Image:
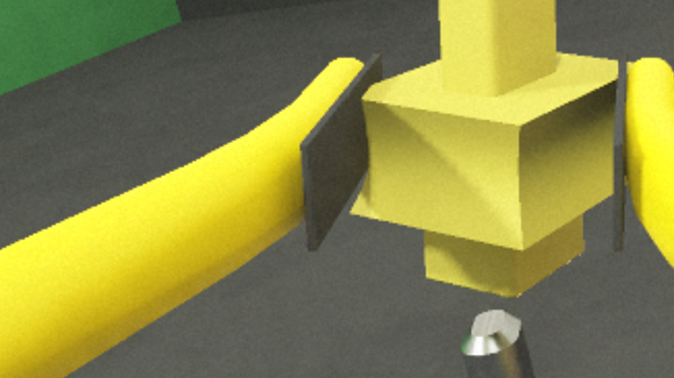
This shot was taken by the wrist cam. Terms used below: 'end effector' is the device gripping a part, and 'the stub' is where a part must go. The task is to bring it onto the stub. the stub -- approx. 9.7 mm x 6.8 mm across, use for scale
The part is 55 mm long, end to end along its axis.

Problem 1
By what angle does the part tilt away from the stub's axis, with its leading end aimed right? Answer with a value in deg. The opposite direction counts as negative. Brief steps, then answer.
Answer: Leading end at [506, 264]
20 mm back along its center line: [501, 93]
If it were straight, that would be at [463, 97]
The difference has a component of 37.4 px right
At about 9.3 px/mm, that's 37.4 / 9.3 = 4.0 mm
Its top leans asin(4.0 / 20) = 12° that way, so its leading end points left
So: -12
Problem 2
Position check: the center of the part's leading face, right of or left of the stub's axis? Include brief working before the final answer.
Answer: Leading end at [506, 264], stub at [488, 322]
Gap along the axis ≈ 8.1 mm
Pushed straight on, it lands at [523, 329]
Its miss has a component of 32.4 px right
Scale that way ≈ 8.76 px/mm
Offset = 32.4 / 8.76 = 3.7 mm
So: Right
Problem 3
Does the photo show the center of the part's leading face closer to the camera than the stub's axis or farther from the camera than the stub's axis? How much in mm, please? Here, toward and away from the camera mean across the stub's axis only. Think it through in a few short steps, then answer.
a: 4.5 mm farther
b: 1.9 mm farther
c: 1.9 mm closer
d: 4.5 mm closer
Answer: Leading end at [506, 264], stub at [488, 322]
Gap along the axis ≈ 8.1 mm
Pushed straight on, it lands at [523, 329]
Its miss has a component of 15.9 px closer to the camera
Scale that way ≈ 3.57 px/mm
Offset = 15.9 / 3.57 = 4.5 mm
So: d
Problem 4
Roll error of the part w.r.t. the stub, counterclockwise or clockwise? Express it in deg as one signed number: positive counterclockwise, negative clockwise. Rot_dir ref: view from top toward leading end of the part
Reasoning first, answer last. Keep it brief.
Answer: Across its leading end, its midline runs from [462, 255] to [552, 275]
Matched to the stub, that would run from [453, 264] to [560, 264]
So it's rolled about 28° clockwise
So: -28
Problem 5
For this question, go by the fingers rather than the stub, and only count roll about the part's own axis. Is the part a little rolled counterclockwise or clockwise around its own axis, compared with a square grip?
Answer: Clockwise
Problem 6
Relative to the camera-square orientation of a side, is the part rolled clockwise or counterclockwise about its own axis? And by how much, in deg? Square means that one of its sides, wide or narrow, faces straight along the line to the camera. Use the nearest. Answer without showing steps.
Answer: 34° clockwise
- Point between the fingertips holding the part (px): [501, 96]
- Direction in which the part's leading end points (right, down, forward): [0.00, 0.96, 0.27]
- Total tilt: 12°
